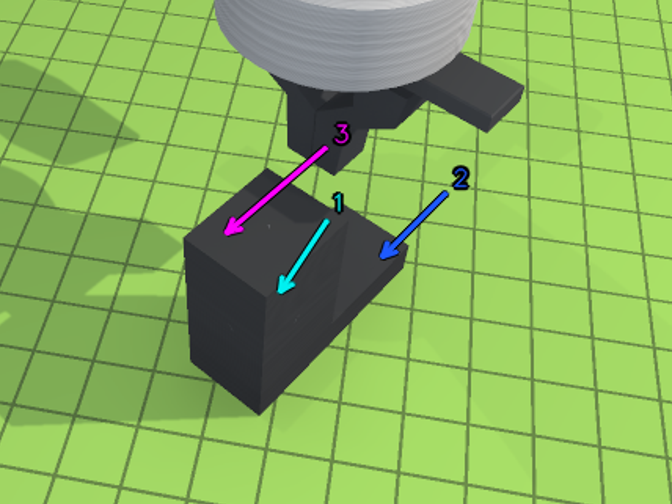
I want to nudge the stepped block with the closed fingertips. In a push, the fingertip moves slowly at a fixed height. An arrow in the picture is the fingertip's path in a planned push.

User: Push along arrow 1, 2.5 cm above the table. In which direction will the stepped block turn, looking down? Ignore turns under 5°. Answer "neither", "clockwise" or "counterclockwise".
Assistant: neither
